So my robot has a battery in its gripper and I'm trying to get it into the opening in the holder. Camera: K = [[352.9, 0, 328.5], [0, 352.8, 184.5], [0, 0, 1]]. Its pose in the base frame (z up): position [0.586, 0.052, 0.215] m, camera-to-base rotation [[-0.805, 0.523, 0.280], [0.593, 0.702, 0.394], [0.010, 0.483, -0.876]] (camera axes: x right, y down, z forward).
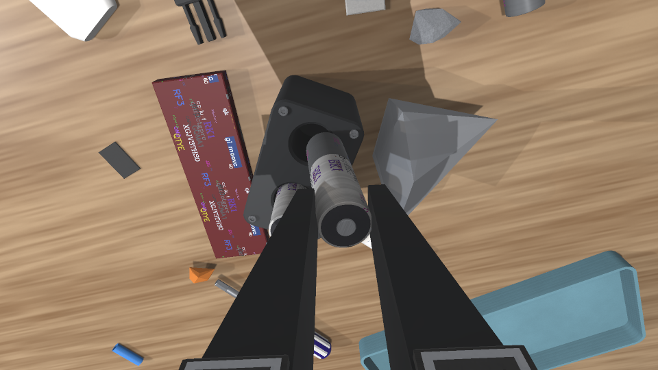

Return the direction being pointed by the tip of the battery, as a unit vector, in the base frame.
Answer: [0.09, -0.06, -0.99]
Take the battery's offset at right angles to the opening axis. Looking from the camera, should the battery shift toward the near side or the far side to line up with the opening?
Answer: Near side
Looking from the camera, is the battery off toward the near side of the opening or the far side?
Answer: Far side
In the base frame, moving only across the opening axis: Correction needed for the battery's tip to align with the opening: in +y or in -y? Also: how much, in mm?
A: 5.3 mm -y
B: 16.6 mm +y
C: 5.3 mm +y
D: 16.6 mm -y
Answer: A
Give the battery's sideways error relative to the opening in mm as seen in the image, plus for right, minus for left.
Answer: +6.3 mm
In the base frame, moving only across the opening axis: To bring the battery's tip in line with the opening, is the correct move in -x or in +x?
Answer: +x
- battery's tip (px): [324, 149]
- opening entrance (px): [312, 144]
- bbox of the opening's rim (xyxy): [291, 124, 333, 164]
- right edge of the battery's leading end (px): [343, 149]
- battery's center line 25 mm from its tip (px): [331, 172]
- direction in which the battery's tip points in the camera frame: [-0.12, -0.47, 0.87]
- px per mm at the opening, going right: 2.1
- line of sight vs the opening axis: 22.5°
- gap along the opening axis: 1.0 mm
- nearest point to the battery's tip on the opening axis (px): [312, 145]
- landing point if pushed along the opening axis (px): [324, 148]
